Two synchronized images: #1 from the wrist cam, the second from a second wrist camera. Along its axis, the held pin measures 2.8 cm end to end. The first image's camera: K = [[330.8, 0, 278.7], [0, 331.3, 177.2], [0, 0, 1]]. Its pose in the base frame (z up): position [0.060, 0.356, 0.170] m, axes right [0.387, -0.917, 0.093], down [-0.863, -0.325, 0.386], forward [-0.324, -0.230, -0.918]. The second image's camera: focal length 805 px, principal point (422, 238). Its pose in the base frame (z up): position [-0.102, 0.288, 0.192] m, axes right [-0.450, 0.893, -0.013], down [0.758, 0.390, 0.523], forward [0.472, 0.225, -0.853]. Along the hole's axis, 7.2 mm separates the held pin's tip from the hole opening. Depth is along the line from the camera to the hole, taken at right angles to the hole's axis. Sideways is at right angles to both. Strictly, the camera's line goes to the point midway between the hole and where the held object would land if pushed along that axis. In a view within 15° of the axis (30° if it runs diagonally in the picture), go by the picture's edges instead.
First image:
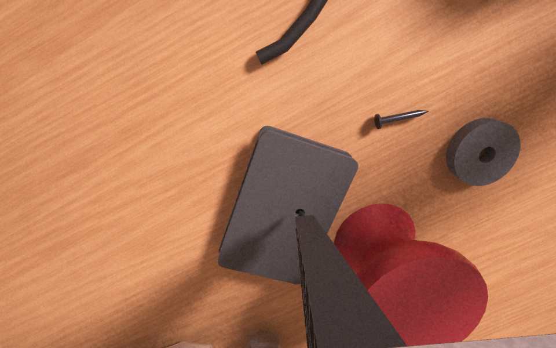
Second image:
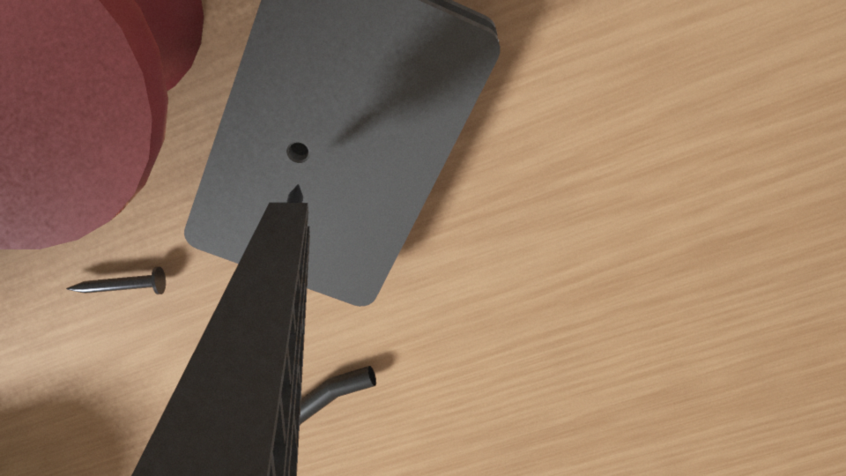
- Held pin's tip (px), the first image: (300, 211)
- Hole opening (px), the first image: (299, 213)
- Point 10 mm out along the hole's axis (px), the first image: (302, 222)
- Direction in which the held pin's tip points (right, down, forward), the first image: [-0.06, -0.33, 0.94]
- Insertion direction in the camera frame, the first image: [-0.09, -0.39, 0.92]
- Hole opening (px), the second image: (298, 152)
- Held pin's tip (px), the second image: (298, 185)
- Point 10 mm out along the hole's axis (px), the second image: (292, 170)
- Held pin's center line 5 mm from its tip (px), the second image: (295, 196)
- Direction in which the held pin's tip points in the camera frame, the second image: [-0.02, -0.58, 0.82]
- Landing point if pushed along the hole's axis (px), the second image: (302, 171)
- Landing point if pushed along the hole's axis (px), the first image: (298, 204)
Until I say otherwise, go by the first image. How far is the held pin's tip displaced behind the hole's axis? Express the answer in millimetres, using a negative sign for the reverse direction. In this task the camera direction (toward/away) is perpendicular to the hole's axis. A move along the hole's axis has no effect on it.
-5.3
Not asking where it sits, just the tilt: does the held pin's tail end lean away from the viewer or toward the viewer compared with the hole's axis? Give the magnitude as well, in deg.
Toward, 4 degrees
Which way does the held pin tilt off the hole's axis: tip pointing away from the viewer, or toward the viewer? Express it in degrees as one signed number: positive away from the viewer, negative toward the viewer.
4
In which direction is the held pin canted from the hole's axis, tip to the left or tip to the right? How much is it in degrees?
Right, 1 degree
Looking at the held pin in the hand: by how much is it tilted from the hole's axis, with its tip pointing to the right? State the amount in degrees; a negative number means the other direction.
1
